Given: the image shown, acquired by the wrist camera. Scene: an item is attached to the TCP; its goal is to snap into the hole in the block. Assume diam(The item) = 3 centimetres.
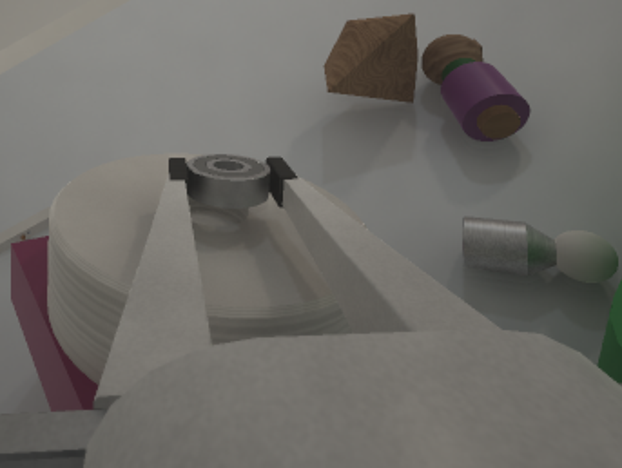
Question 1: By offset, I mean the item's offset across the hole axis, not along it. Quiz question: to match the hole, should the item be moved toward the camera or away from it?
Away from it
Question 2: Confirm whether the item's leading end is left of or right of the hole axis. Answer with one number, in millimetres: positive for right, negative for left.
5.9
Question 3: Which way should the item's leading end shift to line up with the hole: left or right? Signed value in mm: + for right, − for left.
-5.9
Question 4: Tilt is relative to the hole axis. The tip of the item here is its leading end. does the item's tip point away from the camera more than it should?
no
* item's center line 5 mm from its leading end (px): [227, 178]
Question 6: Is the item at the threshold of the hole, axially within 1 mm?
no
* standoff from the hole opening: 10.6 mm
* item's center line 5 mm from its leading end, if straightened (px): [228, 178]
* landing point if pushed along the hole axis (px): [223, 218]
